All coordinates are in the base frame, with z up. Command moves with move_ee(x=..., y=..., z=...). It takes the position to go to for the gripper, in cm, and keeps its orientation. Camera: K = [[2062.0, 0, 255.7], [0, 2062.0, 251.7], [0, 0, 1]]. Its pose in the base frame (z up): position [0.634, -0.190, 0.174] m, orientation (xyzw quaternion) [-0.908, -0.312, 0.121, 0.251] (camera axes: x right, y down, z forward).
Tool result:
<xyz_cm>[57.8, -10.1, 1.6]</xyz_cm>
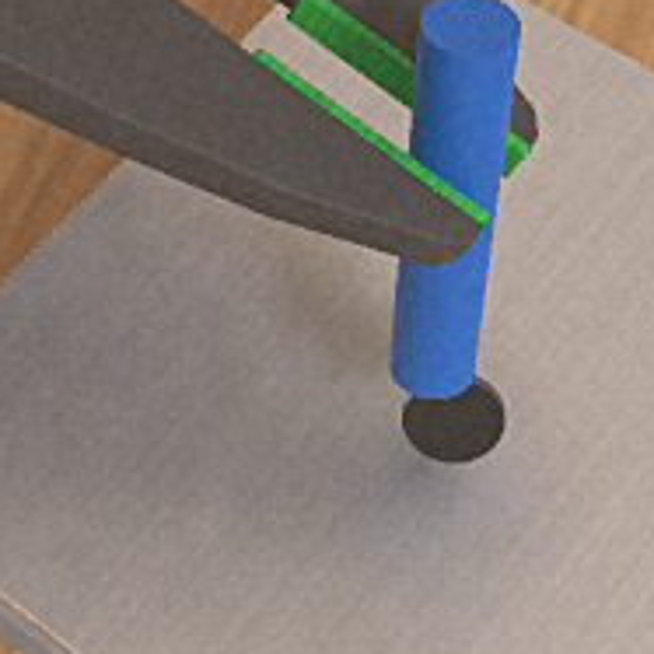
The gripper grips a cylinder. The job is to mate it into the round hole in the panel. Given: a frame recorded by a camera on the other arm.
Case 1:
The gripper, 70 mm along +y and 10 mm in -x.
move_ee(x=56.8, y=-3.1, z=1.6)
